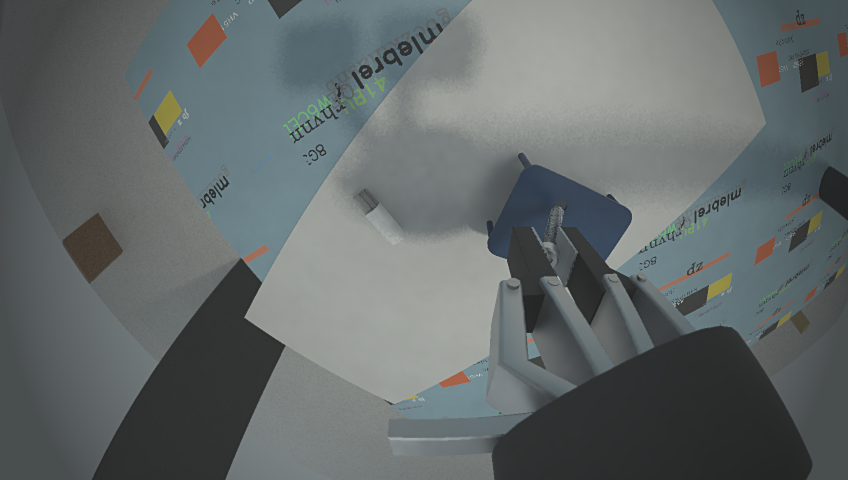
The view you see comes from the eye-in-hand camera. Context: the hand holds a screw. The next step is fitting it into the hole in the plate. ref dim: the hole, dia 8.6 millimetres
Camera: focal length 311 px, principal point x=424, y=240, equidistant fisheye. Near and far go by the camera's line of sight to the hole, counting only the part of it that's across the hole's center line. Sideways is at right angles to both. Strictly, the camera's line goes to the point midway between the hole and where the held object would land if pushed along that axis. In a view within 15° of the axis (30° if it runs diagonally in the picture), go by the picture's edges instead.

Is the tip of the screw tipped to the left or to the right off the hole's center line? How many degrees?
17° right

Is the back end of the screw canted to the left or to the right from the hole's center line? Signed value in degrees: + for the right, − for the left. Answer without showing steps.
-17

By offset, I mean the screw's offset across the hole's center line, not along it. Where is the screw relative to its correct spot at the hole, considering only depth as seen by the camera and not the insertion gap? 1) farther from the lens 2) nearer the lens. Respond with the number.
2

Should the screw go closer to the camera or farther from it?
Farther

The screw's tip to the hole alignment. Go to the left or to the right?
Right

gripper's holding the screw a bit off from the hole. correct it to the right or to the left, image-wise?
to the right
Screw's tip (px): x=557, y=211
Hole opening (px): x=561, y=206
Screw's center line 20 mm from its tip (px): x=553, y=226
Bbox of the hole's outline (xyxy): [554, 200, 567, 212]
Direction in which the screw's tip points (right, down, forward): [0.46, -0.49, 0.74]
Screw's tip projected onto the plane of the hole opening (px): x=553, y=204
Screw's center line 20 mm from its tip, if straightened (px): x=566, y=228
